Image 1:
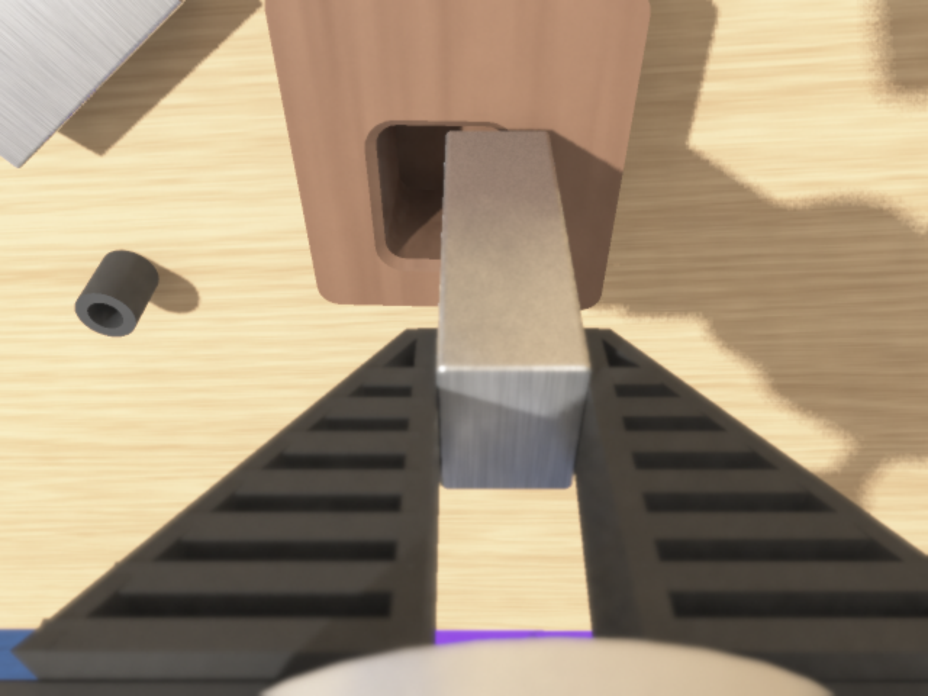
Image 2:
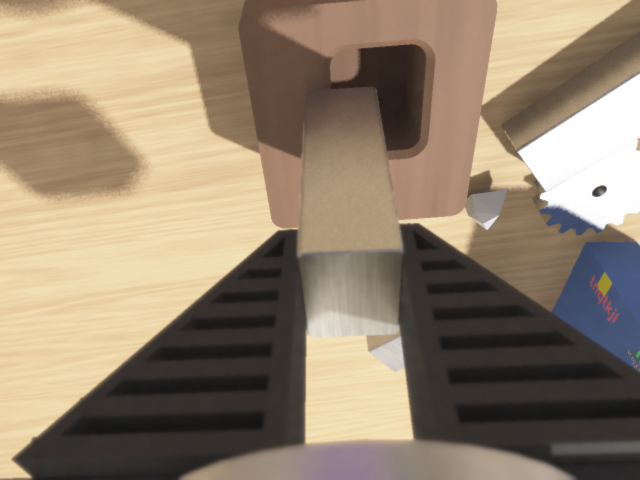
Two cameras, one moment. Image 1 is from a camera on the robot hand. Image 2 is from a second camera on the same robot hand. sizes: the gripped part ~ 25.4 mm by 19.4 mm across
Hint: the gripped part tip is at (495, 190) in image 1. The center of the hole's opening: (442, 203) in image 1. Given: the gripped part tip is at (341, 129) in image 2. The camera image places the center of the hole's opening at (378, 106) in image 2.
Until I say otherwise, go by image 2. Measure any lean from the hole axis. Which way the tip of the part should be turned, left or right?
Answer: It should be turned to the left.
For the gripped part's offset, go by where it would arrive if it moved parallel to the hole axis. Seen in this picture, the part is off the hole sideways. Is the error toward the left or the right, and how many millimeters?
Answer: Toward the left, 11 mm
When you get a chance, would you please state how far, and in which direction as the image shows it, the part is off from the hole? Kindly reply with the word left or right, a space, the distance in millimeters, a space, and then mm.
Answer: left 11 mm
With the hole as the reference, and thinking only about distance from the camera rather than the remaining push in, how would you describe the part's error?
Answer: Further from the camera than the target
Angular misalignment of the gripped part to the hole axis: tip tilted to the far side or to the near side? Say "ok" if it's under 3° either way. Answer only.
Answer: ok
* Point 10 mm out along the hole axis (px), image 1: (439, 231)
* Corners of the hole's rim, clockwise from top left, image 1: (372, 129), (509, 132), (503, 266), (386, 263)
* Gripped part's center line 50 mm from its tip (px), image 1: (506, 367)
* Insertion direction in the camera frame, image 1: [0.04, -0.71, 0.70]
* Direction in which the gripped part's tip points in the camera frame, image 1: [0.00, -0.69, 0.72]
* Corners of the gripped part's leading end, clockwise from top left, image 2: (304, 90), (376, 85), (375, 164), (311, 168)
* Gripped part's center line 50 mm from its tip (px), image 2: (349, 251)
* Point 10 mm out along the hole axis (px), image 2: (383, 123)
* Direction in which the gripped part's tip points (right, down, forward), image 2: [0.00, -0.69, 0.72]
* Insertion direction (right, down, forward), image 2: [-0.04, -0.67, 0.74]
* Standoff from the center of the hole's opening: 3 mm
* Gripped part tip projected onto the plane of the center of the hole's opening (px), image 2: (341, 125)
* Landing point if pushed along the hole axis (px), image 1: (495, 183)
